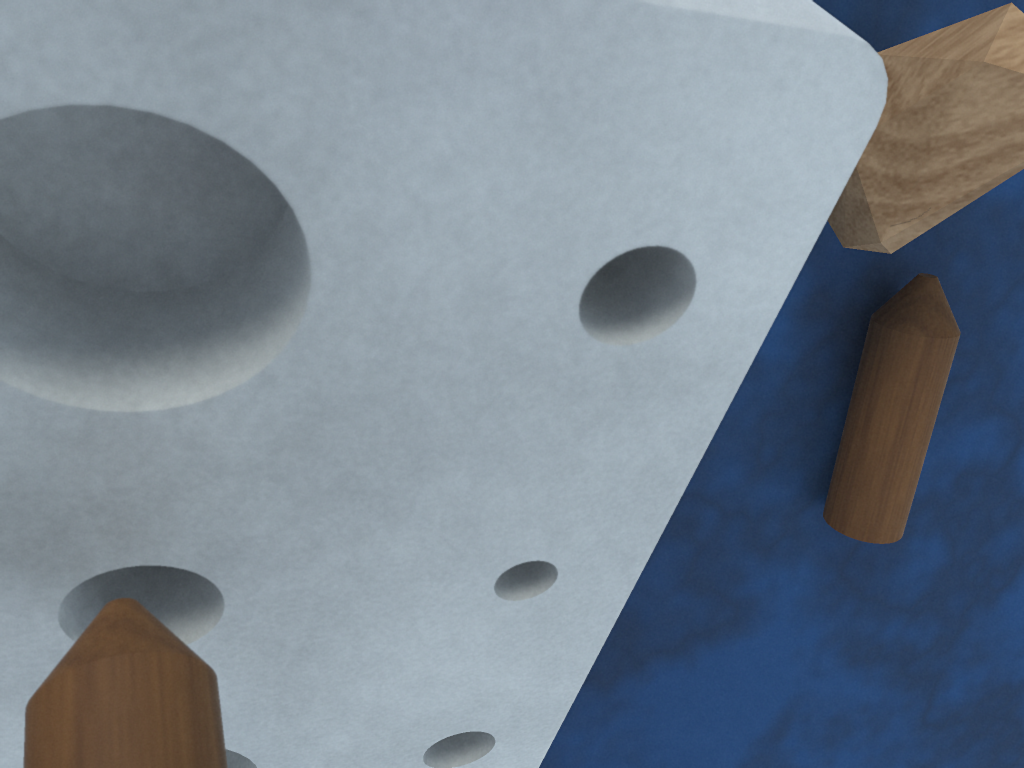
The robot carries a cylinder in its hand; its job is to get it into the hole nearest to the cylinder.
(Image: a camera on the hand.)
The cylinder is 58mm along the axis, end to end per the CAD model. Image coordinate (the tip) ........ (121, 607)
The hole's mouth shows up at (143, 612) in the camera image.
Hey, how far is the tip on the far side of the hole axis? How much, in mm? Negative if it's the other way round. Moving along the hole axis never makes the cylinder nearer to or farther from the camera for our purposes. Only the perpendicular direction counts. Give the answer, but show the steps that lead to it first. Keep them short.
Tip at (121, 607), hole at (143, 612)
Gap along the axis ≈ 3.9 mm
Pushed straight in, it lands at (123, 577)
Its miss has a component of 36.0 px to the near side
Scale that way ≈ 5.33 px/mm
Offset = 36.0 / 5.33 = 6.8 mm
Answer: -6.8
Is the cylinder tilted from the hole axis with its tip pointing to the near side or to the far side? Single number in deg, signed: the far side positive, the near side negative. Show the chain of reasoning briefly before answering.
Tip at (121, 607)
10 mm back along its center line: (125, 695)
If it were straight, that would be at (115, 693)
The difference has a component of 2.5 px to the far side
At about 5.36 px/mm, that's 2.5 / 5.36 = 0.5 mm
Its rear end leans asin(0.5 / 10) = 3° that way, so its tip points to the near side
Answer: -3
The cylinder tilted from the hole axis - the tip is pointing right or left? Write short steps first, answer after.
Tip at (121, 607)
10 mm back along its center line: (125, 695)
If it were straight, that would be at (115, 693)
The difference has a component of 9.8 px right
At about 11.15 px/mm, that's 9.8 / 11.15 = 0.9 mm
Its rear end leans asin(0.9 / 10) = 5° that way, so its tip points left
Answer: left
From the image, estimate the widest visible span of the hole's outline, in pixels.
167
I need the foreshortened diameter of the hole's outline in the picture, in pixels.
89
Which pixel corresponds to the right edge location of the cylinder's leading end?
(139, 605)
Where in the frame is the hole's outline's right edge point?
(224, 609)
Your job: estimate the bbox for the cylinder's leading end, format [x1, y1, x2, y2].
[103, 598, 139, 616]
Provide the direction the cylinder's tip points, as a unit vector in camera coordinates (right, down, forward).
[-0.32, -0.71, 0.63]
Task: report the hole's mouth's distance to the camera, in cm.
11.3 cm
